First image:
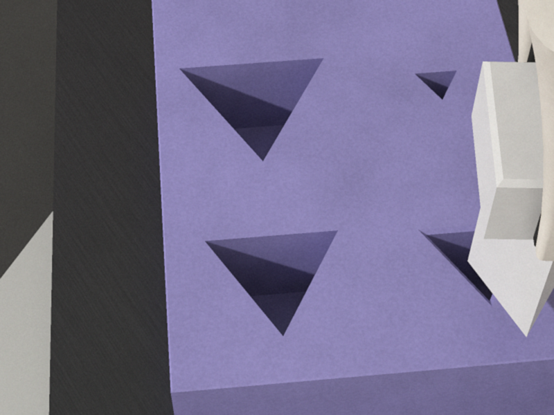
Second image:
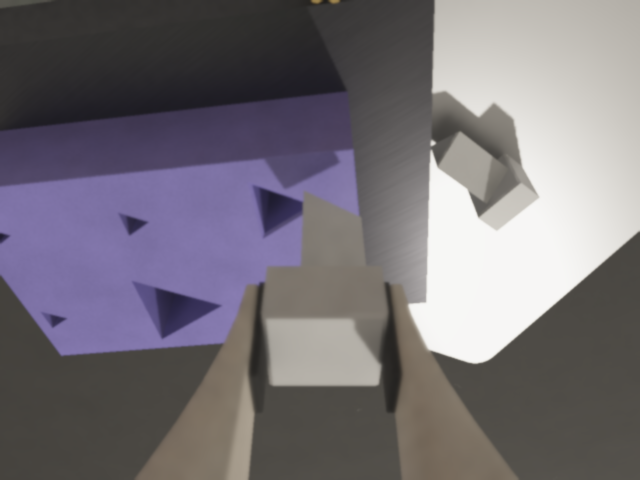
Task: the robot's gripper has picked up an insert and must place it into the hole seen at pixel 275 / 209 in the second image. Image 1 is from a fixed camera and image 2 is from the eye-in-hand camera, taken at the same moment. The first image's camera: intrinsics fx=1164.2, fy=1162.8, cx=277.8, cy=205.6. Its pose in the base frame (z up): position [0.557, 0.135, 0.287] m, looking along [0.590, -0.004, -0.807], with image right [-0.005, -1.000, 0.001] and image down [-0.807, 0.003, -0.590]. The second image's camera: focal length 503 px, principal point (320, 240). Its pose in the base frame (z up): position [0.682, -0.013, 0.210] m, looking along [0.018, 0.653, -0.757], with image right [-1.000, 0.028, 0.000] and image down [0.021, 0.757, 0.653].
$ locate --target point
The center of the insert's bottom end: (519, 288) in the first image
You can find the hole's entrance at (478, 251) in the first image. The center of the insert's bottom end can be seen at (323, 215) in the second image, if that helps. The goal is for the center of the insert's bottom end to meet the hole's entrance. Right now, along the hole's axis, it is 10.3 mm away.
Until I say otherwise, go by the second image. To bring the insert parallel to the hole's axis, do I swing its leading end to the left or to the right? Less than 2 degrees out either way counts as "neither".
neither

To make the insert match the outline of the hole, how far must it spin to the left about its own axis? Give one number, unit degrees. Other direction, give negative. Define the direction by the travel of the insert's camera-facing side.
+7

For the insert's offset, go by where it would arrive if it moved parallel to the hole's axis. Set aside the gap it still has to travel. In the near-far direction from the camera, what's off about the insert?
It's too near the camera.

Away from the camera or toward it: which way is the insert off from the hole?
toward

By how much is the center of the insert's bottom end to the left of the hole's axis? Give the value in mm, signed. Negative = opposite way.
-15.5

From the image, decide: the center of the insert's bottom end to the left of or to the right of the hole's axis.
Right

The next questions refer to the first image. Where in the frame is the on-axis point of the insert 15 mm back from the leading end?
(532, 247)

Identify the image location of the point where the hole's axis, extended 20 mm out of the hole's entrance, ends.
(492, 196)

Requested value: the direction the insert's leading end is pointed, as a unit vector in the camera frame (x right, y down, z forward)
[0.00, 0.59, 0.81]

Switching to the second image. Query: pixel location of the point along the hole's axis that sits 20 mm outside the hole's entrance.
(271, 249)

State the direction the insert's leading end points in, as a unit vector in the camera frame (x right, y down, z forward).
[0.00, -0.65, 0.76]

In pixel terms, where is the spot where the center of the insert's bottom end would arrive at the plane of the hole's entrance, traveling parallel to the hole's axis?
(323, 196)

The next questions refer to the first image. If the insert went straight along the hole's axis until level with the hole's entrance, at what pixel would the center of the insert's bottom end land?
(511, 314)
